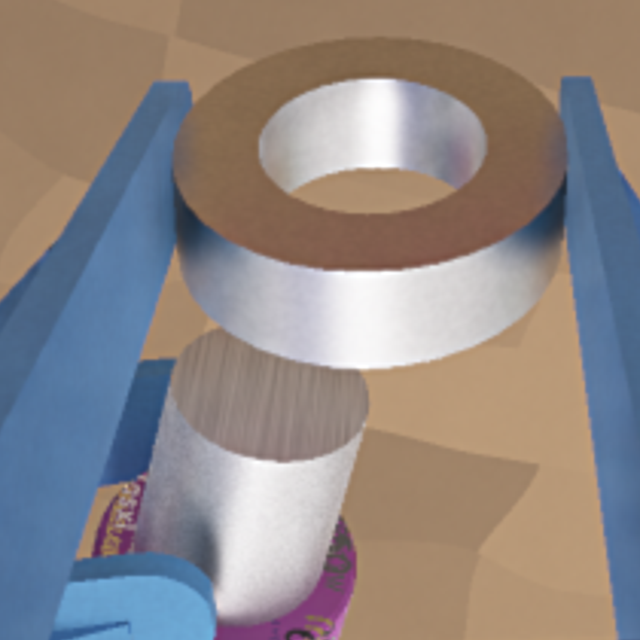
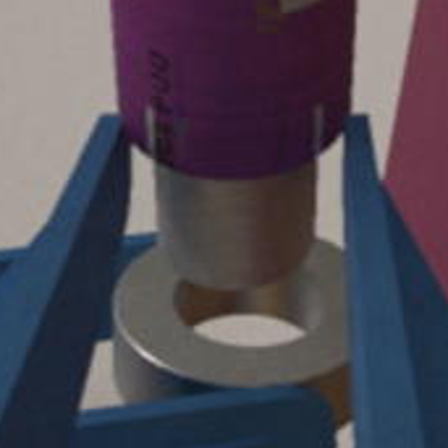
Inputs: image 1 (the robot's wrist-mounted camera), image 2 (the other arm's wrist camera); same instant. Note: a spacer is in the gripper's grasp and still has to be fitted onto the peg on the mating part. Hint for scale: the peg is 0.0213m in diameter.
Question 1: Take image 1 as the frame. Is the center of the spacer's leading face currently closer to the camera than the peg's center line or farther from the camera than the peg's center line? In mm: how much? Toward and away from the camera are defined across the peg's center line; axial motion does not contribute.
2.6 mm farther

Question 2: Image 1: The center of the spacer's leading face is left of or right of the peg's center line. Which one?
right

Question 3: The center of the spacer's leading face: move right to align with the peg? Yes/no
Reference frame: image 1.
no

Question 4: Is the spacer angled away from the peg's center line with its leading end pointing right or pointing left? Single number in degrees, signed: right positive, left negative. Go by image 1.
12

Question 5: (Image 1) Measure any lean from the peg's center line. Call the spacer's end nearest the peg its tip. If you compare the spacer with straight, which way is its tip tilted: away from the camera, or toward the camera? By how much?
Away from the camera, 5 degrees

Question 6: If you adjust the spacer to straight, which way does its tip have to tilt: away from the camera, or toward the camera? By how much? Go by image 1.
Toward the camera, 5 degrees

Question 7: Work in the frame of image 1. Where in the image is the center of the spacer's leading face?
(373, 233)

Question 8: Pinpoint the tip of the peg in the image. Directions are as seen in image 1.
(272, 388)

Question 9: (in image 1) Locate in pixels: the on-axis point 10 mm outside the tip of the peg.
(291, 313)

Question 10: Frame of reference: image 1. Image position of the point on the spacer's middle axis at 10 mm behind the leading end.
(373, 154)

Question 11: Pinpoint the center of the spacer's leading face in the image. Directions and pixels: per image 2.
(251, 297)

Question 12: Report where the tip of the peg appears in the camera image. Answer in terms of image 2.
(236, 230)

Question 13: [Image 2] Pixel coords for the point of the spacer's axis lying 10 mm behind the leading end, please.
(247, 353)

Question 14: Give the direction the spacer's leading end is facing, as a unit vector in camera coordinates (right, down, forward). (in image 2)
[0.10, -0.93, -0.36]

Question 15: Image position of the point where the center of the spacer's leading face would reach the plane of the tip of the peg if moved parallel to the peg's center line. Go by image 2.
(251, 197)

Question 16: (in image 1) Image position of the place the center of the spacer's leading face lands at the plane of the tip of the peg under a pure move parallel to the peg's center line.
(330, 385)

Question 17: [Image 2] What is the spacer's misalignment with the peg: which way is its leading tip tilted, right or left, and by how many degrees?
Right, 3 degrees

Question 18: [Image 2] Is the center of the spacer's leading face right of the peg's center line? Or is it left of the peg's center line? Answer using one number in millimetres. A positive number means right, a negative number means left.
2.0
